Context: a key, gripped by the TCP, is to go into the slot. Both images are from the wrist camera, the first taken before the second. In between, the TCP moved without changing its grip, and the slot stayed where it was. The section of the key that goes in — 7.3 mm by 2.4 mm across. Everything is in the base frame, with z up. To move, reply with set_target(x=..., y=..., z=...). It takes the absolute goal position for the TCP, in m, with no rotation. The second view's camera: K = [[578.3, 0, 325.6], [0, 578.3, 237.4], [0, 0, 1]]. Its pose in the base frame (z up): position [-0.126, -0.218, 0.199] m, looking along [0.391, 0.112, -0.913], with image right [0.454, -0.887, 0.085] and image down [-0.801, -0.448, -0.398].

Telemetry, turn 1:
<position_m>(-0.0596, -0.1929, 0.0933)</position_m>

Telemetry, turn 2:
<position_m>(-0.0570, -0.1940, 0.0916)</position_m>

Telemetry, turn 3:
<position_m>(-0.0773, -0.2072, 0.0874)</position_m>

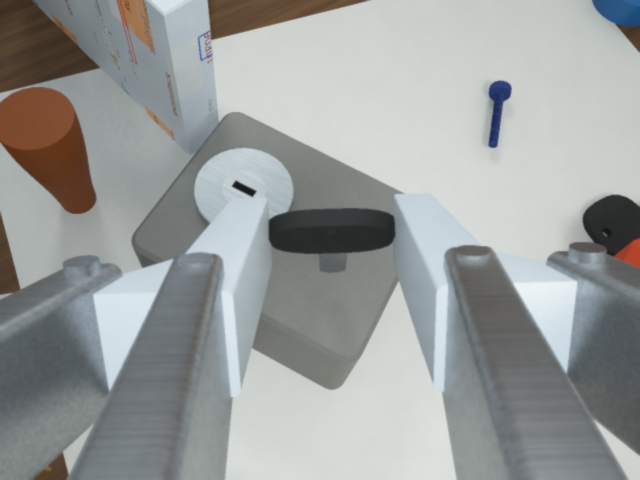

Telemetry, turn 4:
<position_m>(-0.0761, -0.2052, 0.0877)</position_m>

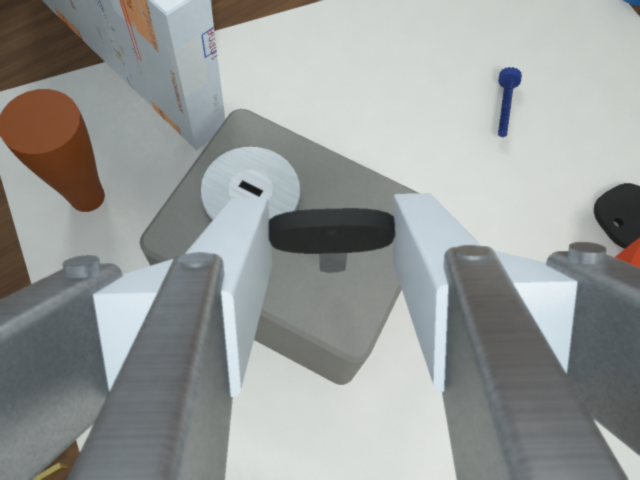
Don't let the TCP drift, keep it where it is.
set_target(x=-0.0761, y=-0.2052, z=0.0877)

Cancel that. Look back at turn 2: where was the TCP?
(-0.0570, -0.1940, 0.0916)

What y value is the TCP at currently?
-0.2052
